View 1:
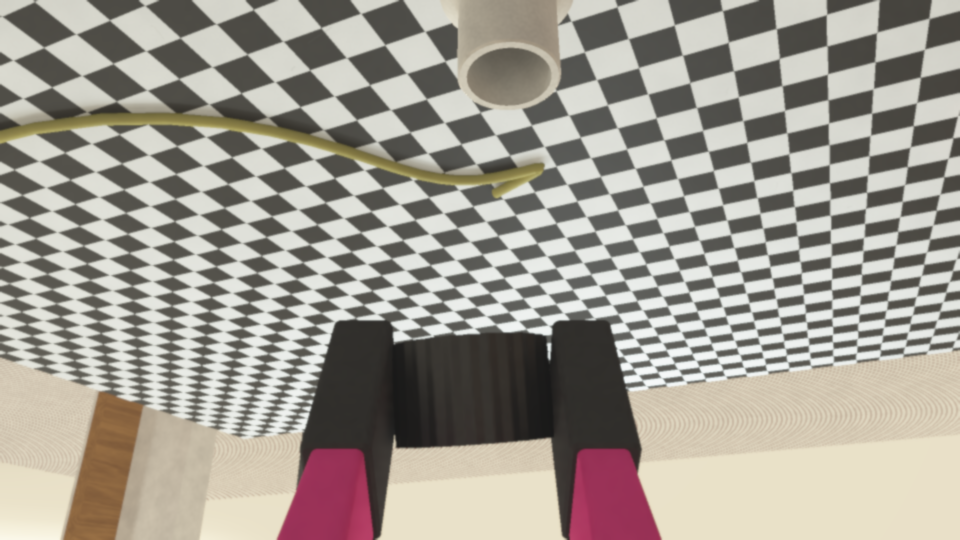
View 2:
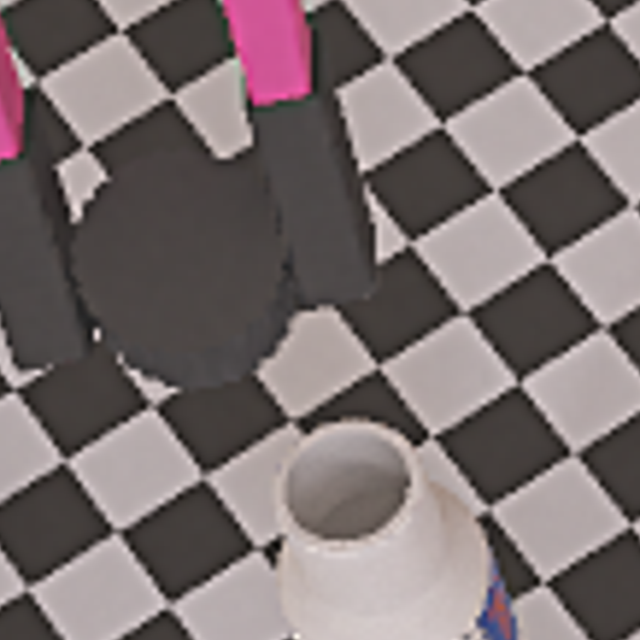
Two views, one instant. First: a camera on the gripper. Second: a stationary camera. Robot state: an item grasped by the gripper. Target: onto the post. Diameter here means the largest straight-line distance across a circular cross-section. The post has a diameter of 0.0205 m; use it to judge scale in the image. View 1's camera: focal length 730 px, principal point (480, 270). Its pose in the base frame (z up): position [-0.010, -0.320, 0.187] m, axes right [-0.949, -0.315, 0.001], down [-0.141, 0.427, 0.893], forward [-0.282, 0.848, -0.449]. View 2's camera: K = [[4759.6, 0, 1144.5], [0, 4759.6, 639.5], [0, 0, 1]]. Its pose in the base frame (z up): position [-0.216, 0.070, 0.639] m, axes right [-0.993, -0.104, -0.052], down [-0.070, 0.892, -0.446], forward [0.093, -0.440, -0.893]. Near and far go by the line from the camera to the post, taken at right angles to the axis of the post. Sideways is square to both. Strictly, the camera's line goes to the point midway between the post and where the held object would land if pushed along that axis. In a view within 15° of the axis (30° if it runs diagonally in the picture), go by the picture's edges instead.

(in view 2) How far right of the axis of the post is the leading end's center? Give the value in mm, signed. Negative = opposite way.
-8

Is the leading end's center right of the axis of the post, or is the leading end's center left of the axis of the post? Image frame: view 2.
Left

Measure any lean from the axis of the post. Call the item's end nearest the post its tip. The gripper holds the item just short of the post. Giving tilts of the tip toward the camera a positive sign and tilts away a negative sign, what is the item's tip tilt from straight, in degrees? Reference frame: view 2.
-16°

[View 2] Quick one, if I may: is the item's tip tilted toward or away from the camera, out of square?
Away
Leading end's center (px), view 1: (469, 342)
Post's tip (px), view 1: (509, 78)
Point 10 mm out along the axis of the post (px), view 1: (510, 118)
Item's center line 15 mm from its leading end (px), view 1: (475, 435)
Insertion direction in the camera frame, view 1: [0.00, -0.89, 0.45]
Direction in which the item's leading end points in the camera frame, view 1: [-0.07, -0.98, 0.20]
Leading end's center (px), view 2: (195, 289)
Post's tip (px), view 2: (347, 485)
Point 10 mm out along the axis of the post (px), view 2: (331, 449)
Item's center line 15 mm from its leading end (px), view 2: (180, 253)
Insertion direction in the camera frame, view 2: [0.05, 0.45, 0.89]
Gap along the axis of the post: 55 mm
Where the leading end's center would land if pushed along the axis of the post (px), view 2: (291, 502)
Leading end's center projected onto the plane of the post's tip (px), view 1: (470, 80)

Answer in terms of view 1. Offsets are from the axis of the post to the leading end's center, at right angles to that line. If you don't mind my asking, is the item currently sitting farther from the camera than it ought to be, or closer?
farther

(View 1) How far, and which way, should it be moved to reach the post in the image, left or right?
8 mm right

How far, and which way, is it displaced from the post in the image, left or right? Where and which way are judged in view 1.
8 mm left
